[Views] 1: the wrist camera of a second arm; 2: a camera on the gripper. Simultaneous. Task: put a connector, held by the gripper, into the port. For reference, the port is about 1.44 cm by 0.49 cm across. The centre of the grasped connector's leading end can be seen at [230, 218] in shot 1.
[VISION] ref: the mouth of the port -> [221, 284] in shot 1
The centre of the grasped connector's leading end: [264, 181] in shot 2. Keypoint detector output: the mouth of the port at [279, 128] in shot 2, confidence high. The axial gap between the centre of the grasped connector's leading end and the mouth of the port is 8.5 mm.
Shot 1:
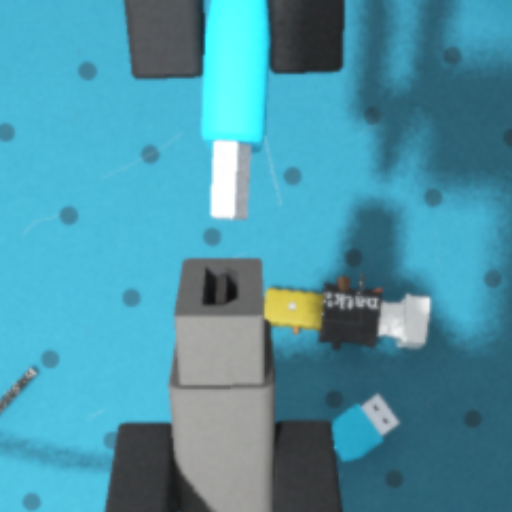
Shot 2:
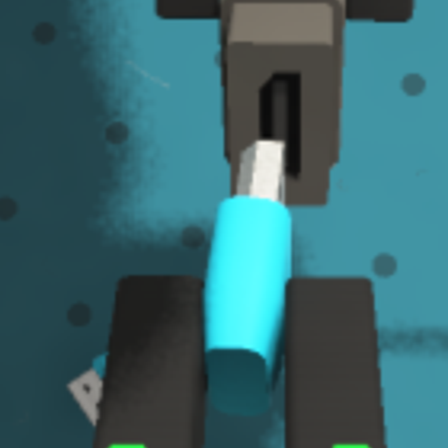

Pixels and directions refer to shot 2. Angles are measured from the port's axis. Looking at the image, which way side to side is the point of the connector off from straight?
Right
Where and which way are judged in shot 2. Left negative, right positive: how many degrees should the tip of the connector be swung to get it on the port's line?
-3.2°
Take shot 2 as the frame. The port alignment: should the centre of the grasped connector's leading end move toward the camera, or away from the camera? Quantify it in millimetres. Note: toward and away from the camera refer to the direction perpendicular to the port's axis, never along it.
Toward, 1.9 mm
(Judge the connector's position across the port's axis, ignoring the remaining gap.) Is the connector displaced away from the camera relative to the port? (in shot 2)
Yes
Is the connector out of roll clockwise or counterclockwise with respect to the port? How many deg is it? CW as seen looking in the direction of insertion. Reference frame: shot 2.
Clockwise, 0.1°
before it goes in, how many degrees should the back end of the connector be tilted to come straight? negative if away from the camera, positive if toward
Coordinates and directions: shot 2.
+17.7°
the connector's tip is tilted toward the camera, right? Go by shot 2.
yes
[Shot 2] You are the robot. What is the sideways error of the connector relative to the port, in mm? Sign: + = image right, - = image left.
-1.4 mm
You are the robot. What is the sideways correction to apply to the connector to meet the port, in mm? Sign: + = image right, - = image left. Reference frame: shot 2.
+1.4 mm
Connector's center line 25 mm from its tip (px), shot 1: [240, 4]
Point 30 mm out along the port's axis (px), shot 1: [212, 35]
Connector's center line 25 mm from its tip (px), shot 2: [239, 373]
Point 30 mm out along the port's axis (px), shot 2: [271, 287]
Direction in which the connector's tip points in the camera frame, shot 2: [0.09, -0.87, 0.49]
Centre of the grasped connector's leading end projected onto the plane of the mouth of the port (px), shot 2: [267, 141]
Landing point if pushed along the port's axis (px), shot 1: [231, 280]
